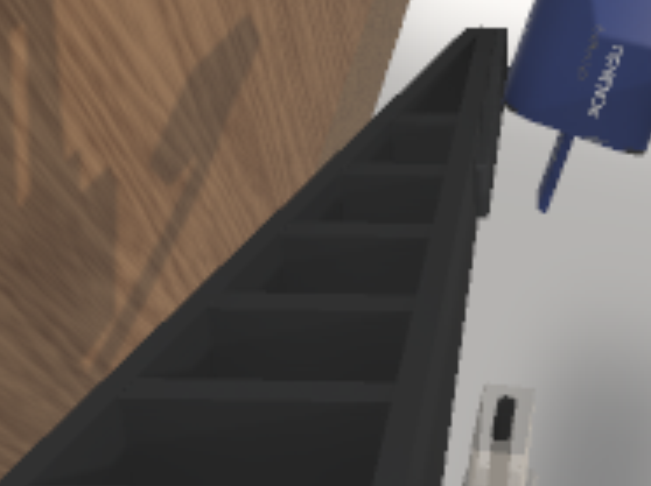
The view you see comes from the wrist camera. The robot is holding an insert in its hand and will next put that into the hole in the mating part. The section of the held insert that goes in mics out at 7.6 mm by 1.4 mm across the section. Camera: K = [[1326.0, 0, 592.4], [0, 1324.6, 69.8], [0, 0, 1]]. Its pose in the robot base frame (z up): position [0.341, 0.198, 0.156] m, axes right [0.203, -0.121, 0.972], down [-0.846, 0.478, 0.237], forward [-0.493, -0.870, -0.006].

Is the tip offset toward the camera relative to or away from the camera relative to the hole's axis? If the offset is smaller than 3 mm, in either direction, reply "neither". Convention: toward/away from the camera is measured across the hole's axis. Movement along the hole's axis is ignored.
away
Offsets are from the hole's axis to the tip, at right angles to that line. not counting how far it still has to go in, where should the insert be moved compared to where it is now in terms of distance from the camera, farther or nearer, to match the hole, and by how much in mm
nearer, 17 mm
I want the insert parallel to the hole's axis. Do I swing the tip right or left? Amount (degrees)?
right, 14°
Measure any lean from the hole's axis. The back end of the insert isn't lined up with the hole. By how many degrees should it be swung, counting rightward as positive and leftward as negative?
-14°
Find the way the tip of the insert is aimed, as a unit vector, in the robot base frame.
[-0.94, 0.32, -0.11]
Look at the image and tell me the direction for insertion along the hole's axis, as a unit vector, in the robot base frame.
[-0.99, 0.10, 0.12]
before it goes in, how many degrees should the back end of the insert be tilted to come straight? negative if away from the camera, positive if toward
+12°
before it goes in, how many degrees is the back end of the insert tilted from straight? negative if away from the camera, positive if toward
-12°
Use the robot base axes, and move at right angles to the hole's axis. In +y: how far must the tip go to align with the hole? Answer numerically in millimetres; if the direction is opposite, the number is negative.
17
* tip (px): (541, 203)
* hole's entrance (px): (503, 418)
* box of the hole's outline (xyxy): [490, 395, 516, 441]
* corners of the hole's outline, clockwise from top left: (499, 395), (516, 397), (508, 441), (490, 439)
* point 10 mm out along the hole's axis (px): (509, 349)
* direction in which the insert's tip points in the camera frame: [-0.34, 0.92, 0.18]
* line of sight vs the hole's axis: 52°
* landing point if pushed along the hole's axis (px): (529, 336)
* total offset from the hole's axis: 17 mm
